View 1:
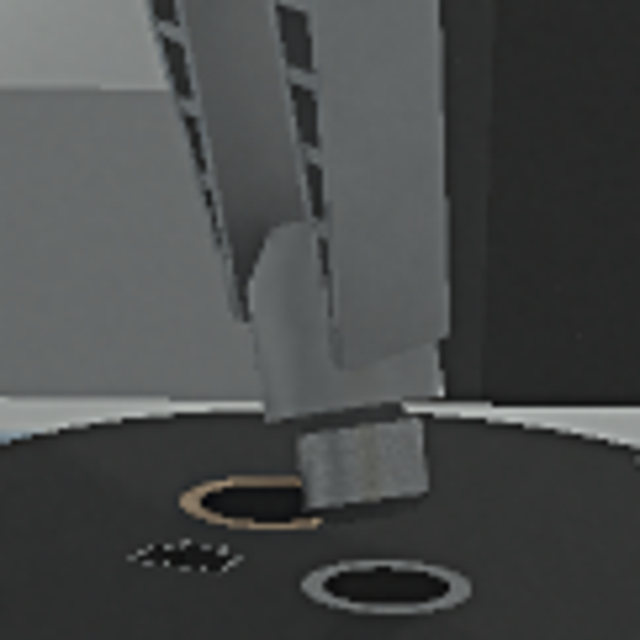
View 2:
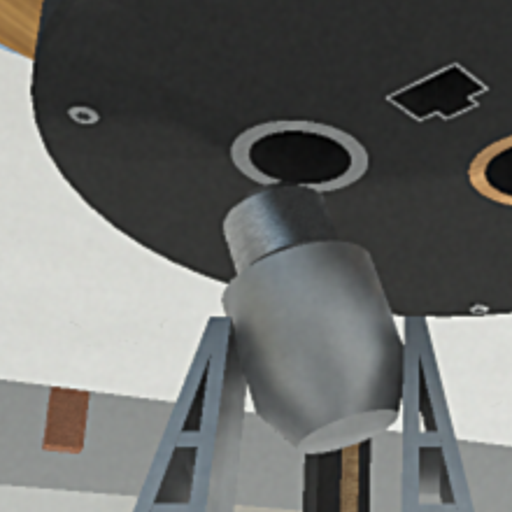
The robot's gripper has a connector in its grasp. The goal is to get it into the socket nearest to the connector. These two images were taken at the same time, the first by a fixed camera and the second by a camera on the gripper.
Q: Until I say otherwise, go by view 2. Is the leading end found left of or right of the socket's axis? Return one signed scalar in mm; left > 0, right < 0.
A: 4.2

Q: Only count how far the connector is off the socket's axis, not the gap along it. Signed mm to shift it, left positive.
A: -4.2 mm

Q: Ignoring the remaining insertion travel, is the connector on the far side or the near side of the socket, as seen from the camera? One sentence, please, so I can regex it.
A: It is on the near side.

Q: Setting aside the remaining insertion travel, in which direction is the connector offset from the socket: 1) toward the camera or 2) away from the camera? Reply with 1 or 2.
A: 1

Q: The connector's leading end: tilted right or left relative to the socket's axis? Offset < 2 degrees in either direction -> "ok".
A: left

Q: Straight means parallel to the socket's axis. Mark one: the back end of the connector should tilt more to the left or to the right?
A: left
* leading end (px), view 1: (370, 519)
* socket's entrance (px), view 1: (386, 586)
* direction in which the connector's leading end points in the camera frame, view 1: [0.14, 0.99, -0.04]
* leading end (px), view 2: (270, 203)
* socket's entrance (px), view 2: (300, 158)
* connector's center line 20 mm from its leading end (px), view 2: (309, 318)
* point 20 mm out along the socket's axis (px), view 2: (294, 272)
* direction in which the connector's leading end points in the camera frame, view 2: [-0.34, -0.89, 0.31]
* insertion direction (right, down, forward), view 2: [0.00, -0.94, 0.33]
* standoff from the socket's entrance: 10.6 mm
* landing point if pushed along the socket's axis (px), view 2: (274, 142)
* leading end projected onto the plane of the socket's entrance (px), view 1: (368, 599)

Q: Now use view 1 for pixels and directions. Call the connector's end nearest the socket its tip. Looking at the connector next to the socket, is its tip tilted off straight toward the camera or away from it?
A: Its tip is tilted off toward the camera.
